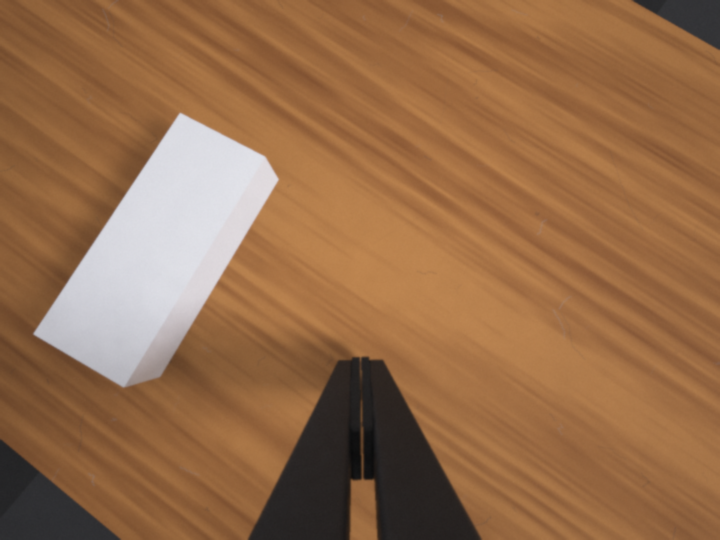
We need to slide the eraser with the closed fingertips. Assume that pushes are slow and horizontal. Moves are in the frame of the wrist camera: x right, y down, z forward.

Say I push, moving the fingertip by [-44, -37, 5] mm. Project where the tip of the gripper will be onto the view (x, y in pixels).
[191, 225]

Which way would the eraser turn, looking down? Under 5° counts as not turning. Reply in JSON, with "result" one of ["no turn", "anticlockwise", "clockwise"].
{"result": "anticlockwise"}

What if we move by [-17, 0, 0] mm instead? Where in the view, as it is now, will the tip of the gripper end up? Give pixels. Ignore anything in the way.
[290, 377]
